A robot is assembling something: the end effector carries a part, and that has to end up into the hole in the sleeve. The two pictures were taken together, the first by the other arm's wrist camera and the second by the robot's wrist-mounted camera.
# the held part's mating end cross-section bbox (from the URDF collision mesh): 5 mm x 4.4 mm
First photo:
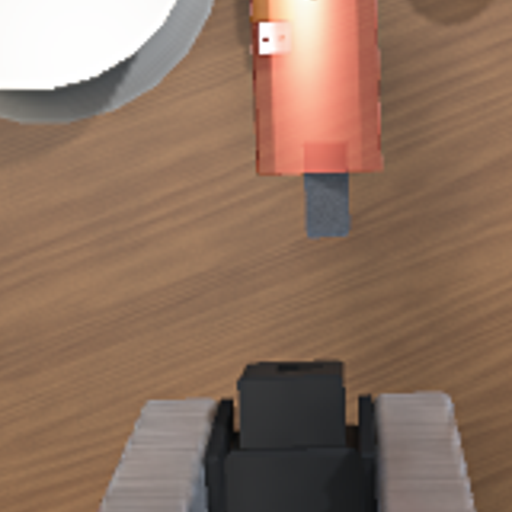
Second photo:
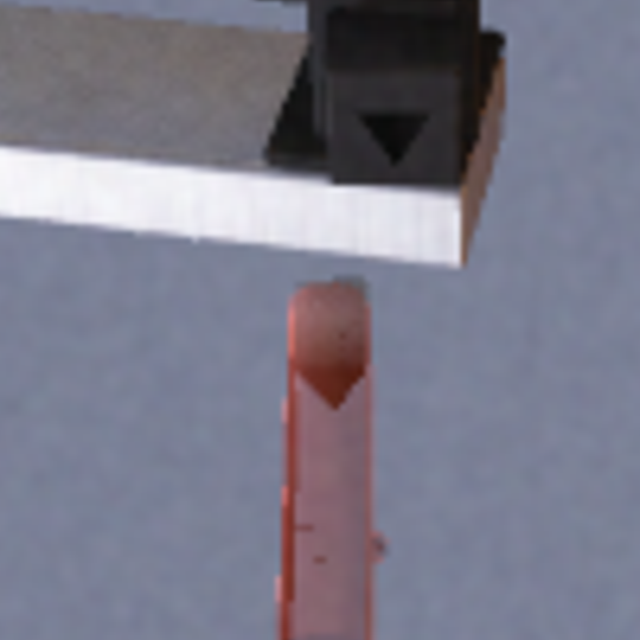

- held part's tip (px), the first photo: [321, 236]
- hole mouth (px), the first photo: [292, 368]
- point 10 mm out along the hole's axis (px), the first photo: [289, 275]
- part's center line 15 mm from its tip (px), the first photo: [316, 87]
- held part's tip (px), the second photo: [333, 293]
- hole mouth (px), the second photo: [394, 130]
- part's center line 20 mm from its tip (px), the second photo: [330, 492]
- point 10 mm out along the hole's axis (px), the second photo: [393, 214]
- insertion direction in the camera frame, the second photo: [0.00, -0.71, 0.71]
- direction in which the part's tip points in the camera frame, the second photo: [-0.02, -0.70, 0.71]
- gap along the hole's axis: 14.2 mm
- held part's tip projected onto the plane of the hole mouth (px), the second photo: [338, 171]
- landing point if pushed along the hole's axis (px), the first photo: [326, 374]
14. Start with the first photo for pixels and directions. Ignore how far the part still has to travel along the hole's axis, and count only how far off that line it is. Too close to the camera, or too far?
Too close.
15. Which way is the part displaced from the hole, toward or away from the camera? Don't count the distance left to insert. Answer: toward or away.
toward
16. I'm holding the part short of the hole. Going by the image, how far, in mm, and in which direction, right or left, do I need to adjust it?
3.5 mm, left
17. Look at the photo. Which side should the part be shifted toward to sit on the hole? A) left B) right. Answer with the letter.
A
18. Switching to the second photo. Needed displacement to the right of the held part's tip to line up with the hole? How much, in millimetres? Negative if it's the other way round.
4.1
